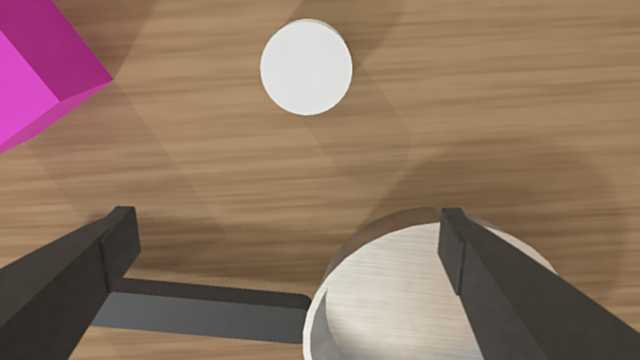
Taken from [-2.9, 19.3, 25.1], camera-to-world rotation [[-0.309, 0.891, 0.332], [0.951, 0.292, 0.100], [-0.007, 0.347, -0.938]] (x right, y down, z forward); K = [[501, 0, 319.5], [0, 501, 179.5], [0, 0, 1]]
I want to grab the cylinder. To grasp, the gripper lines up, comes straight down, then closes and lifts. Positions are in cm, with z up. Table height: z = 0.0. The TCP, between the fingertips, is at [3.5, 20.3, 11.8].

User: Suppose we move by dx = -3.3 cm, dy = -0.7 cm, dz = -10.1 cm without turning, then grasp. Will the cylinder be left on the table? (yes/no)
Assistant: no

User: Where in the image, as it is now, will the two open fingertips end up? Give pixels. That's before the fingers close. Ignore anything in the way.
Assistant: [212, 67] and [404, 67]

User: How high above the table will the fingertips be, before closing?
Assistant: 1.7 cm
